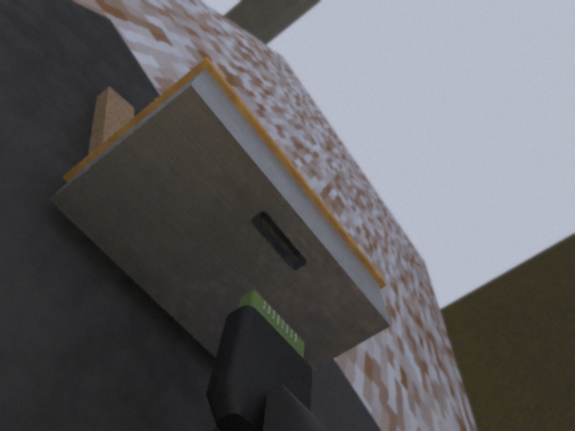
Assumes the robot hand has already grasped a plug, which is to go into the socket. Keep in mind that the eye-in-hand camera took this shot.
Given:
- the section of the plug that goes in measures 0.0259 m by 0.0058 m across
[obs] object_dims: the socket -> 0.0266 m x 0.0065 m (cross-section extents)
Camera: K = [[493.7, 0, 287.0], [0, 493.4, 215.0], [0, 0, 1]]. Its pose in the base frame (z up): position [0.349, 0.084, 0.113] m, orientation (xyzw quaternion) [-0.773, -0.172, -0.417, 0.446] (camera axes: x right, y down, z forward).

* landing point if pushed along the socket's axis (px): [275, 266]

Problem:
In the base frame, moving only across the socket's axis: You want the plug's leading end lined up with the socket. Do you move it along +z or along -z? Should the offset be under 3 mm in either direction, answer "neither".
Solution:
+z

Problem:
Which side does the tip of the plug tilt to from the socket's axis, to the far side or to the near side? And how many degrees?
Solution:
near side, 3°

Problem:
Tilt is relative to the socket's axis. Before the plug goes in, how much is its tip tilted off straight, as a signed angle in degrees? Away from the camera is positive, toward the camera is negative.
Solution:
-3°

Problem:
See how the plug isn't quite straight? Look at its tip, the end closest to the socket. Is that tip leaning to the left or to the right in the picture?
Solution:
Right

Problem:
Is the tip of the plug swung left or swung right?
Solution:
It's swung right.
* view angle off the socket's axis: 28°

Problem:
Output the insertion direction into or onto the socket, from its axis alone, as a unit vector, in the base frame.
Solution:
[0.17, 0.99, 0.00]
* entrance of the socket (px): [279, 241]

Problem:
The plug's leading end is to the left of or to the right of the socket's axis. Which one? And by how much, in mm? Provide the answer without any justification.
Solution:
left, 1 mm

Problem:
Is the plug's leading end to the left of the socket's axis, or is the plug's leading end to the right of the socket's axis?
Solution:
left
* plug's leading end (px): [273, 321]

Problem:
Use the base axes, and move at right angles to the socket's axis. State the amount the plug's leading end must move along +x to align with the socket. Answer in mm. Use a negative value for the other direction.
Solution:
-7

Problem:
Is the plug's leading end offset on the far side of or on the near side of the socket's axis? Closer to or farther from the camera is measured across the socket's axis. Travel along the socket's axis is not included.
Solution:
far side

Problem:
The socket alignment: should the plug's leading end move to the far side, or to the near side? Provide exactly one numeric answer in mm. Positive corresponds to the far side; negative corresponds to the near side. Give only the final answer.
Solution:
-10
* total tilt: 5°
